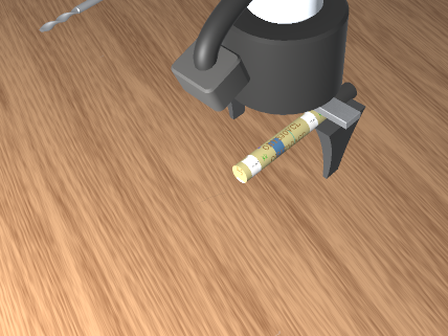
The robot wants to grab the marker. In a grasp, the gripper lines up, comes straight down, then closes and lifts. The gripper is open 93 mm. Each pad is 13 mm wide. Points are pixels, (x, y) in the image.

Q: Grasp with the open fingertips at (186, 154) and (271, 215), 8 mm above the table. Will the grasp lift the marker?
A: No.
